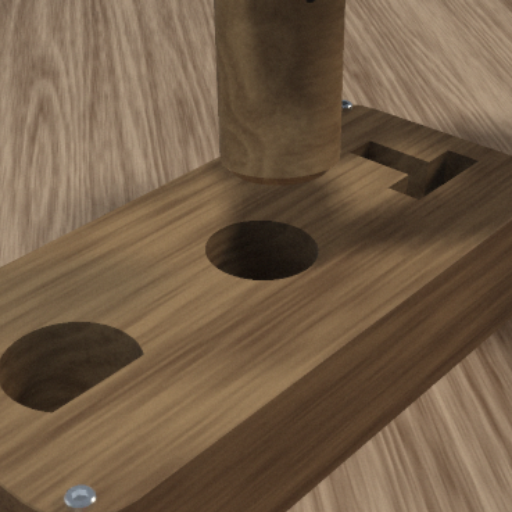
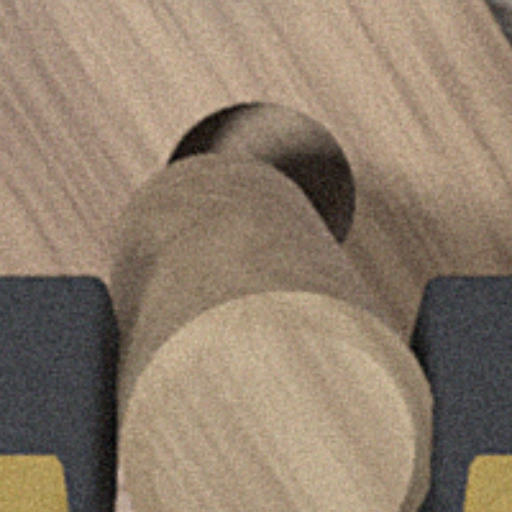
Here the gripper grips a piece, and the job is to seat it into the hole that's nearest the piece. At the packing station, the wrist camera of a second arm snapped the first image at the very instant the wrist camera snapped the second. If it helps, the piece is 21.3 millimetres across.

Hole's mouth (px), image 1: [261, 249]
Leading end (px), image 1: [279, 167]
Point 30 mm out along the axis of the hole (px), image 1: [266, 99]
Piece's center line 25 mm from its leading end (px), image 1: [279, 19]
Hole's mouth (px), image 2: [257, 198]
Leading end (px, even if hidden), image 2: [216, 254]
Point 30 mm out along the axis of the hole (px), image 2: [256, 269]
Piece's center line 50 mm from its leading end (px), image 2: [279, 440]
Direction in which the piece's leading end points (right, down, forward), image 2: [-0.12, -0.17, 0.98]
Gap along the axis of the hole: 19 mm
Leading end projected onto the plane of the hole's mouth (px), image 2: [221, 211]
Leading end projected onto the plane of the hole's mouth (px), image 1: [275, 258]
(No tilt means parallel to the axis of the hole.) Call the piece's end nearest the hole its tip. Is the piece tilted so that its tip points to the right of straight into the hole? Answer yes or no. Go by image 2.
no
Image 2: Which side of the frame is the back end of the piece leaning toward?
Right
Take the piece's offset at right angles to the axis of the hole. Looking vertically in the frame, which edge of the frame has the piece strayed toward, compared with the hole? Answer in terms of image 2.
The bottom edge
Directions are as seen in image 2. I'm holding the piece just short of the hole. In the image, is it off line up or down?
down
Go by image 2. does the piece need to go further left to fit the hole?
no
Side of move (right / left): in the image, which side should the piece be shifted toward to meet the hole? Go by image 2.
Right
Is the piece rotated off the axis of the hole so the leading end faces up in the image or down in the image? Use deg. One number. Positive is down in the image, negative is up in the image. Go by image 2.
0
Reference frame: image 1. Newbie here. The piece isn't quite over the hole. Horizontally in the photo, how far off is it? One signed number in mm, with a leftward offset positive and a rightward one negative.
-3 mm
